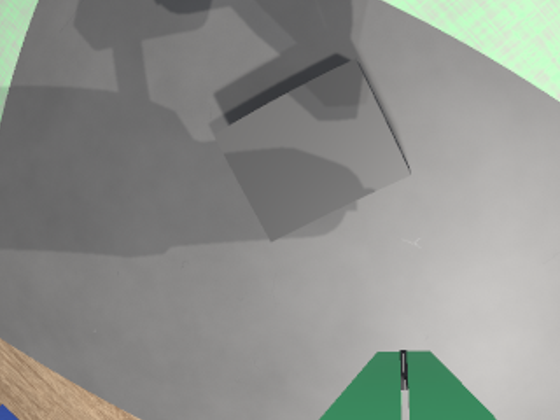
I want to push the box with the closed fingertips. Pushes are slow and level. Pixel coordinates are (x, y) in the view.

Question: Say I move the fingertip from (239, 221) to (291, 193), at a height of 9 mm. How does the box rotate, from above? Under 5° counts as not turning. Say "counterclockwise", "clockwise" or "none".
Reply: counterclockwise
